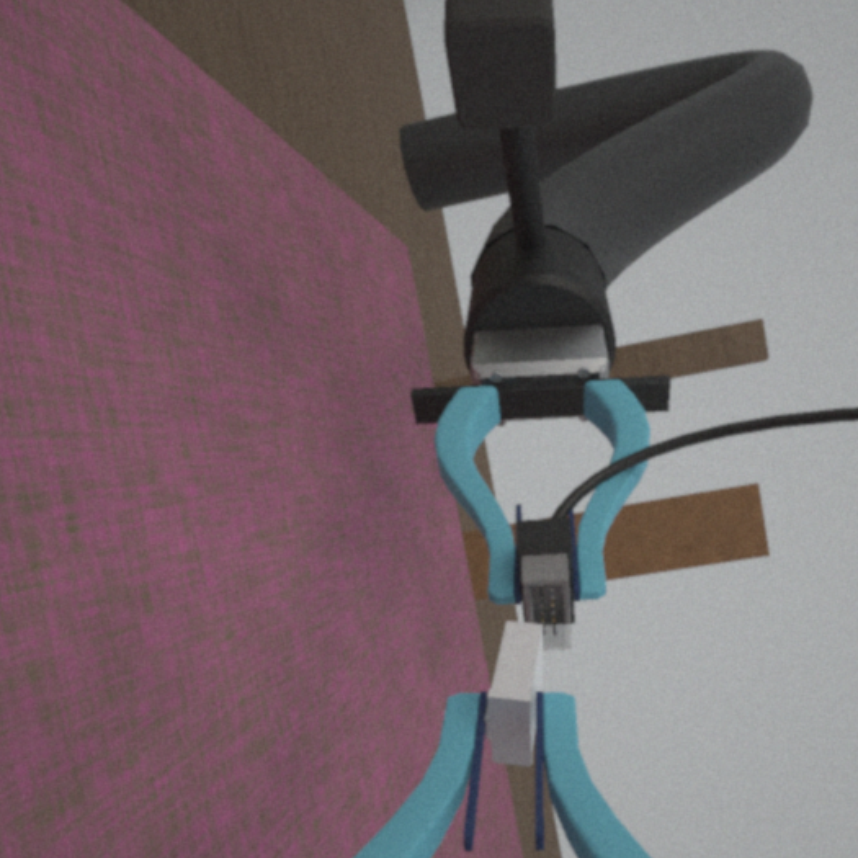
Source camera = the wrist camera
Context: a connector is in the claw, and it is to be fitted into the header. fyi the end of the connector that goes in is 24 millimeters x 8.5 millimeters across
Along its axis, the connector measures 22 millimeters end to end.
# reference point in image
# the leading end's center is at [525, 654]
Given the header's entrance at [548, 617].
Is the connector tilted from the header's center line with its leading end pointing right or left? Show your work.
Leading end at [525, 654]
20 mm back along its center line: [511, 725]
If it were straight, that would be at [525, 725]
The difference has a component of 13.3 px left
At about 4.51 px/mm, that's 13.3 / 4.51 = 2.9 mm
Its rear end leans asin(2.9 / 20) = 8° that way, so its leading end points right
=> right
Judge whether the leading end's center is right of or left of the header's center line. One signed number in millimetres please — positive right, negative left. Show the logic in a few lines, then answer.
Leading end at [525, 654], header at [548, 617]
Gap along the axis ≈ 16.2 mm
Pushed straight in, it lands at [525, 605]
Its miss has a component of 22.4 px left
Scale that way ≈ 3.79 px/mm
Offset = 22.4 / 3.79 = 5.9 mm
=> -5.9
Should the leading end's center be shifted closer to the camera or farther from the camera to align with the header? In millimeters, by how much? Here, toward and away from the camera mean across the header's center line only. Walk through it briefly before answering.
Leading end at [525, 654], header at [548, 617]
Gap along the axis ≈ 16.2 mm
Pushed straight in, it lands at [525, 605]
Its miss has a component of 12.5 px closer to the camera
Scale that way ≈ 2.59 px/mm
Offset = 12.5 / 2.59 = 4.8 mm
=> 4.8 mm farther
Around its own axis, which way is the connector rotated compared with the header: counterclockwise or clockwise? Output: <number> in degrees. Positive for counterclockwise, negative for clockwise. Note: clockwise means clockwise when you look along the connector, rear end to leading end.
-3
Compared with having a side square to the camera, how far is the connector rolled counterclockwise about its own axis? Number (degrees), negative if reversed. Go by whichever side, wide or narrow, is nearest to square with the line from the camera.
+7
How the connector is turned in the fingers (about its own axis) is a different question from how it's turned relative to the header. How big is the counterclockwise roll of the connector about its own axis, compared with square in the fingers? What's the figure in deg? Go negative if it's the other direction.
0
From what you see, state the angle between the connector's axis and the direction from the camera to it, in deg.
52
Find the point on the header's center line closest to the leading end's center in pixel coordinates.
[549, 666]
